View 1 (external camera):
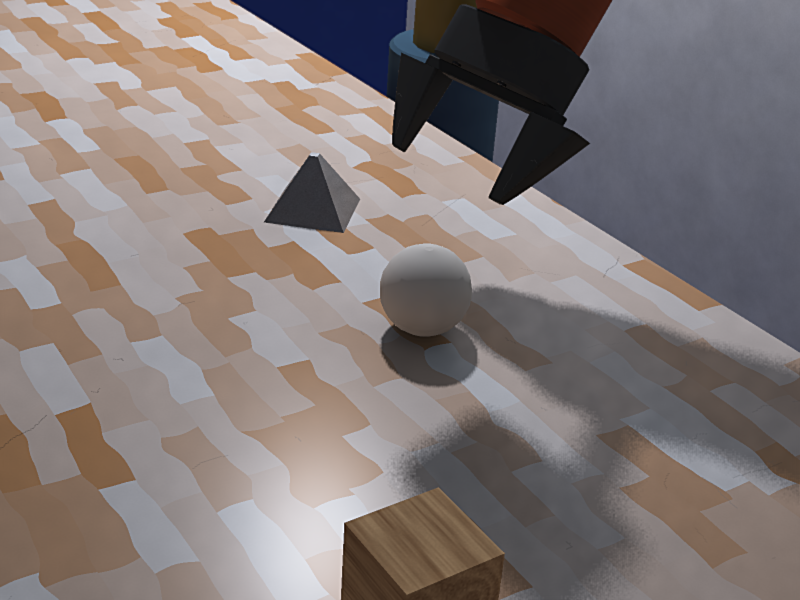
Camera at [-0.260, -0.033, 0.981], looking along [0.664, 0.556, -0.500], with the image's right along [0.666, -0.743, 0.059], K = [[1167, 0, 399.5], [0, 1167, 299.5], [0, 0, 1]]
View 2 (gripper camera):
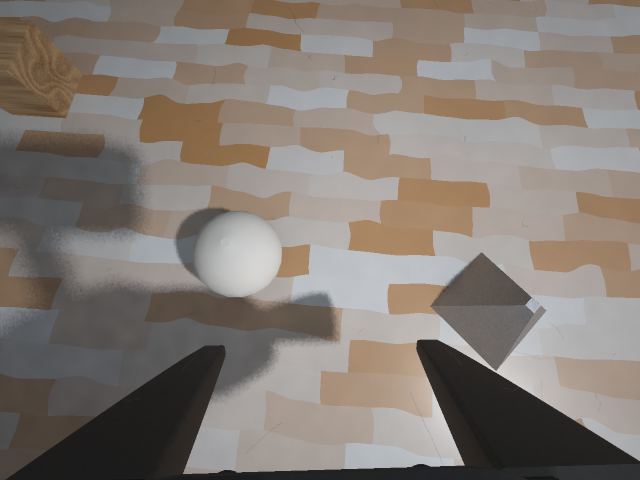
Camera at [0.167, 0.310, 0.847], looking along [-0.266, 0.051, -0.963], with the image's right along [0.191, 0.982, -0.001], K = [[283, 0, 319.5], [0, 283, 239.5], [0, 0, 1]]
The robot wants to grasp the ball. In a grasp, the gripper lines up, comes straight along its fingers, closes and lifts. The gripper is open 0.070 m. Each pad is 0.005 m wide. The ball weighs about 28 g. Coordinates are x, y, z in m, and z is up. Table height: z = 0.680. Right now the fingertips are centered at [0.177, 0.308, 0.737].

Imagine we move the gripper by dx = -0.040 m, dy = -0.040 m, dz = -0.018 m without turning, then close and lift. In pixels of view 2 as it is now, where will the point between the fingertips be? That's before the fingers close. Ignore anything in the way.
[219, 269]

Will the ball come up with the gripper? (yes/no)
no

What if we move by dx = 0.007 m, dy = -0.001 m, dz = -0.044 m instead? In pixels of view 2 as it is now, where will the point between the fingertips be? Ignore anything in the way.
[320, 353]

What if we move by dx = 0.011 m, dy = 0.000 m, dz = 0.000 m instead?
[327, 380]

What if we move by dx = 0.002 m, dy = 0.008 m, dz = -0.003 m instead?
[342, 349]

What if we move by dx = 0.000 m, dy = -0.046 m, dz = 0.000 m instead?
[193, 373]
